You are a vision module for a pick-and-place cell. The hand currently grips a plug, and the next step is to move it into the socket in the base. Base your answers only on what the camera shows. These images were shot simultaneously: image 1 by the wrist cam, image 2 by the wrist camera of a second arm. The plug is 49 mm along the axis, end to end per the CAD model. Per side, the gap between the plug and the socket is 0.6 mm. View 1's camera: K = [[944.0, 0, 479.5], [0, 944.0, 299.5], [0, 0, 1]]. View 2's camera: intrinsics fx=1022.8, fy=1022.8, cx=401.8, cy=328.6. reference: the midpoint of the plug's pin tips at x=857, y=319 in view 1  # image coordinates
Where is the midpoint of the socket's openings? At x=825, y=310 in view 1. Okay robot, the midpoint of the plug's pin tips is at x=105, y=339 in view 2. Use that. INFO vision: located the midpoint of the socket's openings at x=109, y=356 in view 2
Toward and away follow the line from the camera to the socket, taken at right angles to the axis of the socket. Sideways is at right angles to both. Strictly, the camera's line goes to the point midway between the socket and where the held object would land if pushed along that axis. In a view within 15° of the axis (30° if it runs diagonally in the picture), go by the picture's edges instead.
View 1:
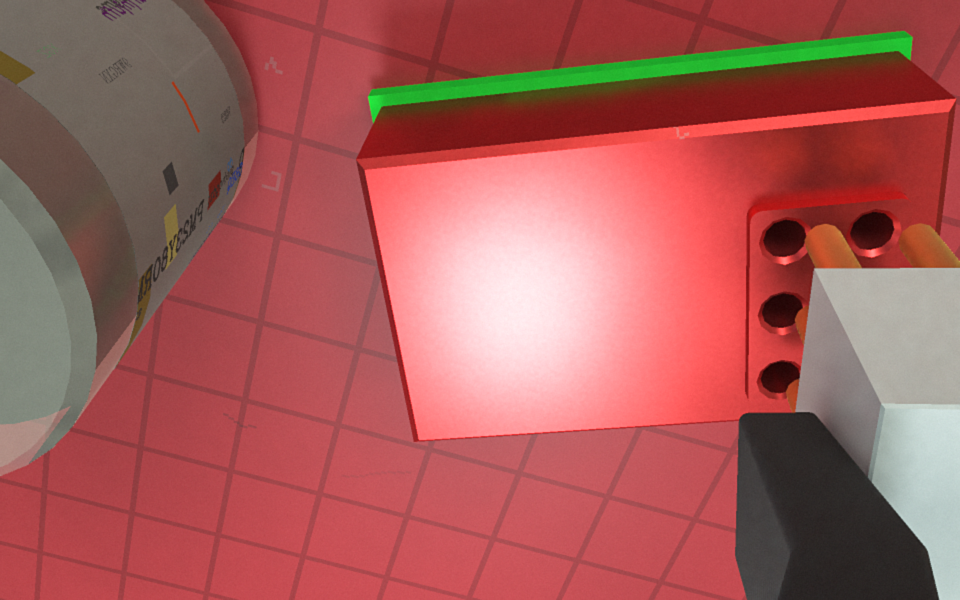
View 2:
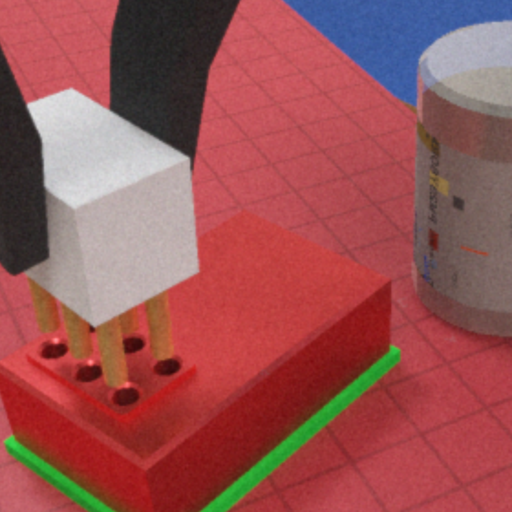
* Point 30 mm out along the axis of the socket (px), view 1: x=889, y=436
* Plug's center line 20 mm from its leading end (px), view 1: x=900, y=400
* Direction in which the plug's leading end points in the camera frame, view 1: [0.09, -0.47, 0.88]
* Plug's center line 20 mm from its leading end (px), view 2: x=93, y=265
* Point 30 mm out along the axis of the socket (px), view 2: x=85, y=248
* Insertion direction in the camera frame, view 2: [-0.02, 0.77, 0.64]
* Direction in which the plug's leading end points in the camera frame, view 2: [-0.06, 0.77, 0.64]
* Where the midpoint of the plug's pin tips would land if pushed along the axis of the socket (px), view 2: x=111, y=367
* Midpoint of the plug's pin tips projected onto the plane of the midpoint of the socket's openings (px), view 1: x=841, y=290
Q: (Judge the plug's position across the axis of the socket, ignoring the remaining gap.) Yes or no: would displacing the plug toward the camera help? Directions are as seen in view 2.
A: No
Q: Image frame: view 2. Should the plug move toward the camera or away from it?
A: away
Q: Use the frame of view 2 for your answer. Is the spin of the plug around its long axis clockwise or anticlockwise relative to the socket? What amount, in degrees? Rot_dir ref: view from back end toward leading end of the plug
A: 4.6° clockwise
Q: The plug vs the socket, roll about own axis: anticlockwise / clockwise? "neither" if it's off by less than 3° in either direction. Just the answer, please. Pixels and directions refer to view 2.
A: Clockwise
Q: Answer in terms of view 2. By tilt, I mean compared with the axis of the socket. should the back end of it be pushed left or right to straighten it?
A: left
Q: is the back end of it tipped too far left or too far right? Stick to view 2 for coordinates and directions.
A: right
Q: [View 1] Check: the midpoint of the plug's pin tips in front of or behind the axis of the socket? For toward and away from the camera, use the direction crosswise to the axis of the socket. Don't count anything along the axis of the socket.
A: In front
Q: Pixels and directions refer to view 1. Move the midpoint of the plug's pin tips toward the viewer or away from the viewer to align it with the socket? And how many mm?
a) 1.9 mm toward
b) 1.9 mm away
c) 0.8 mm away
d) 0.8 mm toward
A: b
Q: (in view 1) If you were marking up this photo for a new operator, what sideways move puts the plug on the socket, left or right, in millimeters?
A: Left, 3.2 mm
